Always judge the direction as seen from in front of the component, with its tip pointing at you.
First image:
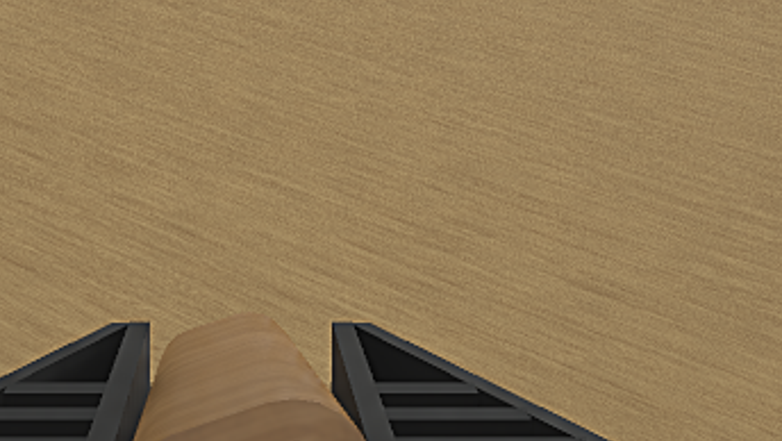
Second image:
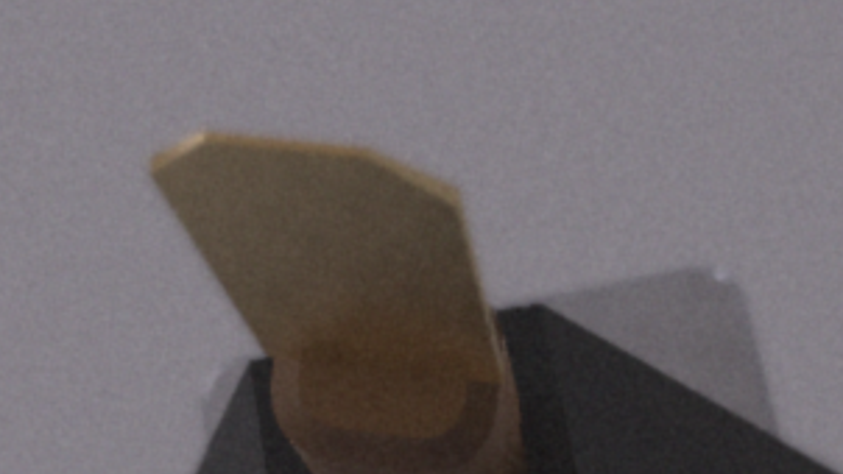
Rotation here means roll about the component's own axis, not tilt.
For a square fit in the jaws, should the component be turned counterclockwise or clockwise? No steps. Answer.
Counterclockwise
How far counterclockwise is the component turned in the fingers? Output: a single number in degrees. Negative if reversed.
-18
